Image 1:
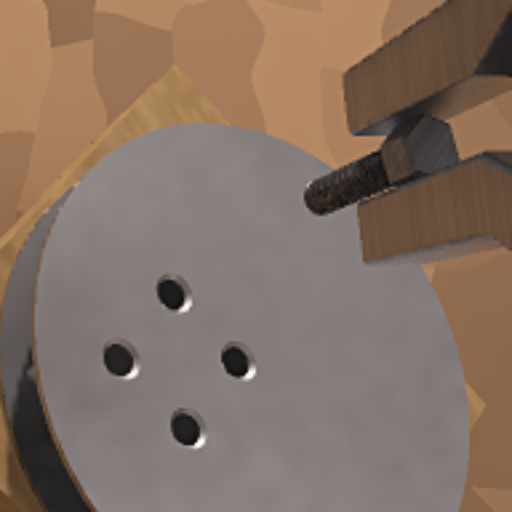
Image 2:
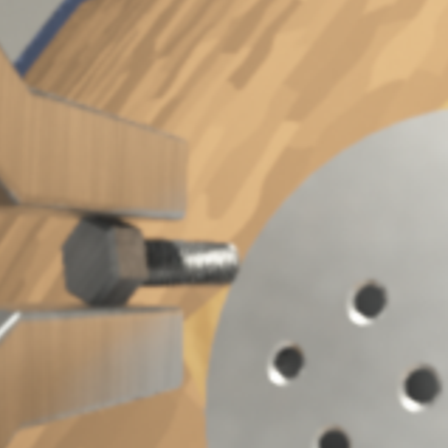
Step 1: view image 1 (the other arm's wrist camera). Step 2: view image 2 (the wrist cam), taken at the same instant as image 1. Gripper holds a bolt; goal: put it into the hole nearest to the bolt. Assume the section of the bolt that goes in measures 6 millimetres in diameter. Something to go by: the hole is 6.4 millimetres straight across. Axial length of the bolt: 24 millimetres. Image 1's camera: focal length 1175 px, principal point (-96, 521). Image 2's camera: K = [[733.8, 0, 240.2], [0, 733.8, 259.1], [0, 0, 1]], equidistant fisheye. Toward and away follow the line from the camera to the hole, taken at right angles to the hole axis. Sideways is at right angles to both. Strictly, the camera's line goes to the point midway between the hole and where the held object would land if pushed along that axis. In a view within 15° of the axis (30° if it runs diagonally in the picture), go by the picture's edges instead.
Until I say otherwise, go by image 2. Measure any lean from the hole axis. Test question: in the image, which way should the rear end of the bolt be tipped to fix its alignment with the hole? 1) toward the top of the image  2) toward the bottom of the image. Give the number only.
1
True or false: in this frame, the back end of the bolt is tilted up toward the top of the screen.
False
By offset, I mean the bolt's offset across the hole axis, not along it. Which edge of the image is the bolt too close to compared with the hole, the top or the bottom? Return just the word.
bottom
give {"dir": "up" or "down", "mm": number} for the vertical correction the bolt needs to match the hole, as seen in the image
{"dir": "up", "mm": 2}
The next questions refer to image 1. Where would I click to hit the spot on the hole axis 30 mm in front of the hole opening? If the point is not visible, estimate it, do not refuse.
(278, 225)
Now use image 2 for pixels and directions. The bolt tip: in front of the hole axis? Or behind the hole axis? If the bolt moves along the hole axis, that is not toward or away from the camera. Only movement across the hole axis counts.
Behind
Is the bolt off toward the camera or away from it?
away
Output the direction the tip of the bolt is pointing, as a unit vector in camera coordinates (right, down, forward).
[0.62, 0.02, 0.79]
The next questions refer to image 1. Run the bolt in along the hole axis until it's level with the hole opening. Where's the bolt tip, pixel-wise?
(166, 298)
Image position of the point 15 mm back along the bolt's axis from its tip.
(386, 168)
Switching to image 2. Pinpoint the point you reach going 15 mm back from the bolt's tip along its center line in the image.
(144, 262)
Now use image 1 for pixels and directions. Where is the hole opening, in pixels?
(174, 293)
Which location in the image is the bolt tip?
(318, 198)
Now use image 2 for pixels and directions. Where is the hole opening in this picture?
(367, 301)
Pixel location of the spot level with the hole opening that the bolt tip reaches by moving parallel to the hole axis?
(355, 306)
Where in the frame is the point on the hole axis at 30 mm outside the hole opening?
(284, 272)
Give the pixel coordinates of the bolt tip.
(224, 264)
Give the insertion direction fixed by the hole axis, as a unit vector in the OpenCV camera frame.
[0.55, 0.19, 0.81]
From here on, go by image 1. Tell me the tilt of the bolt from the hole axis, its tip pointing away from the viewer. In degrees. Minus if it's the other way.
7
